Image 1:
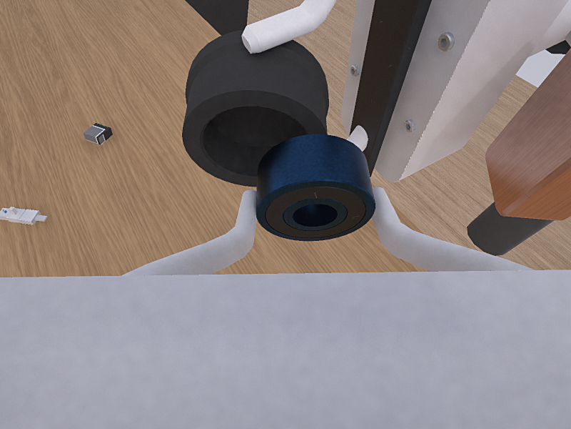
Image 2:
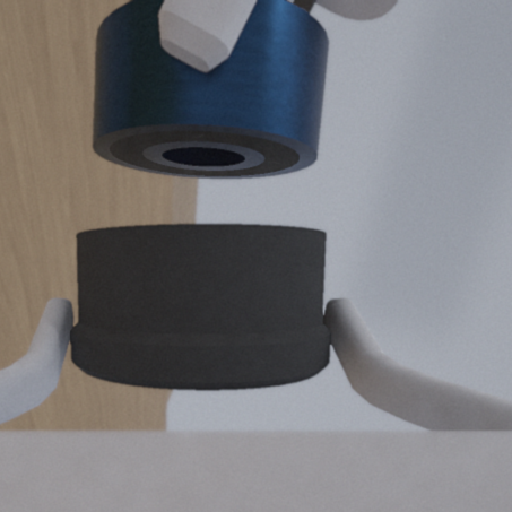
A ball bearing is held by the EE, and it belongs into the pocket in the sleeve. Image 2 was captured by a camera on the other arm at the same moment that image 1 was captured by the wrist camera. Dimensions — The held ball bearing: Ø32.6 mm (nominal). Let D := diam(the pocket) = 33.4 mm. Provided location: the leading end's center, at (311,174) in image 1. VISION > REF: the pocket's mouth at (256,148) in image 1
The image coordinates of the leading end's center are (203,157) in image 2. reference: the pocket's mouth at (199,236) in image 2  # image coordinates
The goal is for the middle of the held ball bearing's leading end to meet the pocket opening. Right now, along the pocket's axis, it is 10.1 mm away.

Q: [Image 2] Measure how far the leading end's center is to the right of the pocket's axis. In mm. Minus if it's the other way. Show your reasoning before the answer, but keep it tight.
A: Leading end at (203,157), pocket at (199,236)
Gap along the axis ≈ 10.1 mm
Pushed straight in, it lands at (202,227)
Its miss has a component of 3.4 px to the right
Scale that way ≈ 5.93 px/mm
Offset = 3.4 / 5.93 = 0.6 mm
Answer: 0.6
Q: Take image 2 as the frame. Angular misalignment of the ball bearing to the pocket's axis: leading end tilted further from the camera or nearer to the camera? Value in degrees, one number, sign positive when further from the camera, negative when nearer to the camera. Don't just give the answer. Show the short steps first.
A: Leading end at (203,157)
10 mm back along its center line: (208,85)
If it were straight, that would be at (204,86)
The difference has a component of 0.4 px nearer to the camera
At about 2.73 px/mm, that's 0.4 / 2.73 = 0.1 mm
Its back end leans asin(0.1 / 10) = 1° that way, so its leading end points further from the camera
Answer: 1
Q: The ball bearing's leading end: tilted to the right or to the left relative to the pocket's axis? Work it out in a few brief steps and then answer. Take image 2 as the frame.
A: Leading end at (203,157)
10 mm back along its center line: (208,85)
If it were straight, that would be at (204,86)
The difference has a component of 4.2 px to the right
At about 6.91 px/mm, that's 4.2 / 6.91 = 0.6 mm
Its back end leans asin(0.6 / 10) = 3° that way, so its leading end points to the left
Answer: Left
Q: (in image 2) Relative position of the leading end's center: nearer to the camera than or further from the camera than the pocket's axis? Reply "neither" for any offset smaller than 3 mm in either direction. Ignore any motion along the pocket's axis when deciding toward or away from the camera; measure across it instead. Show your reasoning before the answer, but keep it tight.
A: Image 2: leading end at (203,157), pocket at (199,236)
Image 1: leading end at (311,174), pocket at (256,148)
Let g be the gap along the axis, d the offset away from image 2's camera, and s the offset to the right in image 2
s ≈ 0.6 mm
In image 2 it looks 11.4 mm out along the axis: 1.0 g - 0.08 d = 11.4
In image 1 it looks 16.9 mm across the axis (right is positive): -0.99 d - 0.11 s = 16.9
Solving: g = 10.0 mm, d = -17.1 mm
Answer: Nearer
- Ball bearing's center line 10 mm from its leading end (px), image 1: (313,202)
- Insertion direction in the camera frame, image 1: [0.00, -0.89, 0.46]
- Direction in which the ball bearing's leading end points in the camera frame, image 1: [-0.02, -0.86, 0.51]
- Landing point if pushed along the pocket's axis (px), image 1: (310,147)
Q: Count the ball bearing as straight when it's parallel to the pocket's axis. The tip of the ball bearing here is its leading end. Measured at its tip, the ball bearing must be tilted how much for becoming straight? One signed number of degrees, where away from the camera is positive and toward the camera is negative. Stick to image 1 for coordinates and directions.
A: -4°
